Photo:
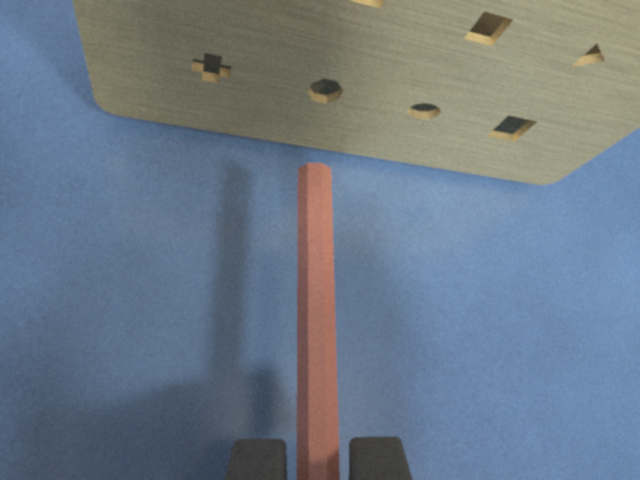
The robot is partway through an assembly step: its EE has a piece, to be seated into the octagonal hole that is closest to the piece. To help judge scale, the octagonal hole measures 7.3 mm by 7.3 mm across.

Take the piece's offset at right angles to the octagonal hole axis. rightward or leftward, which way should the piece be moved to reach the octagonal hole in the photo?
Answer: rightward

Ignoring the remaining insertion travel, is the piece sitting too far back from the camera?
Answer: No.

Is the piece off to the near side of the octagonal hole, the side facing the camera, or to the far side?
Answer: near

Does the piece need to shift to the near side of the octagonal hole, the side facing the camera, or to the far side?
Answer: far
